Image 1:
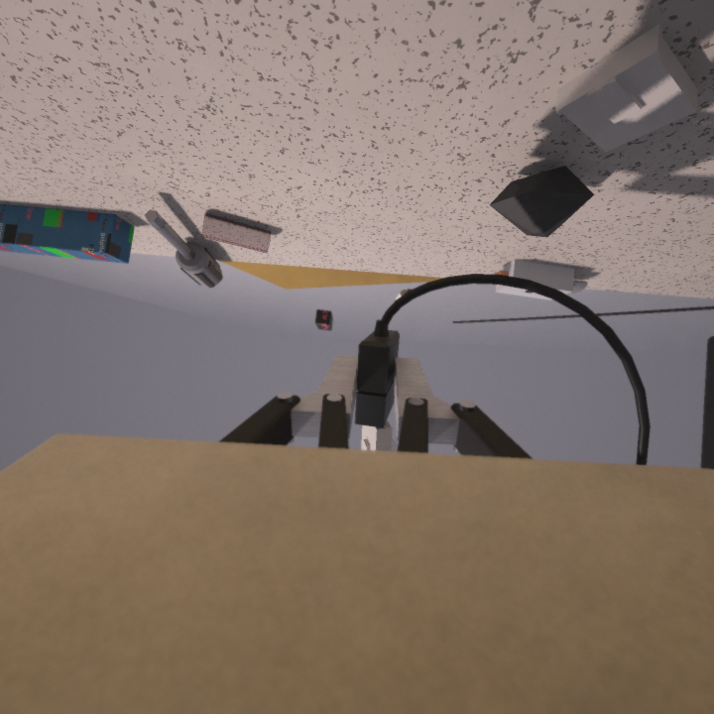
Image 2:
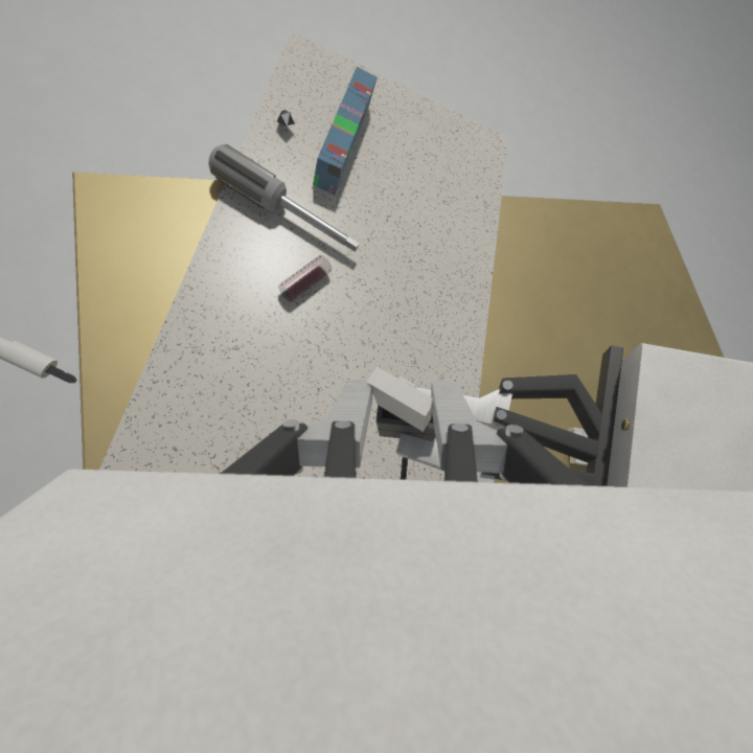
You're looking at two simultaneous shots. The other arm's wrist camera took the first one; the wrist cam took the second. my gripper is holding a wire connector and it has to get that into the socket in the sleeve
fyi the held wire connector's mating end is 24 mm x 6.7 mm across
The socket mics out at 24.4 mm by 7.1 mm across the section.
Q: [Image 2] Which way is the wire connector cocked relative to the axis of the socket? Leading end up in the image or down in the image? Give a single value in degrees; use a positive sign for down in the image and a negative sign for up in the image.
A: 0
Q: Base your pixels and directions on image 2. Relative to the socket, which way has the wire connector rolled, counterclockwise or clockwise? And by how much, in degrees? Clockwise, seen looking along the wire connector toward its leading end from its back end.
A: 26 deg clockwise
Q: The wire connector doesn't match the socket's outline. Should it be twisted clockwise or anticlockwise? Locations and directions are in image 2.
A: anticlockwise
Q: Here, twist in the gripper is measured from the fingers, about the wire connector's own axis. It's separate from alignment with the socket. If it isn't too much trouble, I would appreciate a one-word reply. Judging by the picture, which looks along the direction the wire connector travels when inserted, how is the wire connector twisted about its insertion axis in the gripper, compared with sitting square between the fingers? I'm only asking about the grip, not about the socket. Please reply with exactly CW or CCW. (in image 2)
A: CW
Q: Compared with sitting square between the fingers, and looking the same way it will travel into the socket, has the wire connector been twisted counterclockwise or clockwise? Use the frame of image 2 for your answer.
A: clockwise
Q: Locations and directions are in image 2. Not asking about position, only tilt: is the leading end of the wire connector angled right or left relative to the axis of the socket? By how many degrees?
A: 3 deg right
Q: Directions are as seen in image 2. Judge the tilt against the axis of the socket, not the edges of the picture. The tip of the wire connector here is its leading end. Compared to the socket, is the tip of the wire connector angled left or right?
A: Right.
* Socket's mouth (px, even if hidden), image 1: (375, 411)
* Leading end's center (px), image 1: (376, 415)
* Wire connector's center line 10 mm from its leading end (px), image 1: (375, 435)
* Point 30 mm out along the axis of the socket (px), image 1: (371, 473)
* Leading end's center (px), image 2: (403, 411)
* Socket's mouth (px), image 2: (408, 413)
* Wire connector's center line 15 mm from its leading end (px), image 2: (402, 402)
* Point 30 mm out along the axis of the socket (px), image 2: (411, 393)
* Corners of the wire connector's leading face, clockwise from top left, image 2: (385, 392), (430, 419), (423, 431), (377, 404)
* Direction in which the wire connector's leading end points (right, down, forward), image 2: [0.09, 0.33, 0.94]
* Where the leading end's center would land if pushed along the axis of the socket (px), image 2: (403, 412)
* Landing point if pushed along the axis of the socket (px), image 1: (377, 409)
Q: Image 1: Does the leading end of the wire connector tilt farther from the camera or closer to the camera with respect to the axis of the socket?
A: Closer
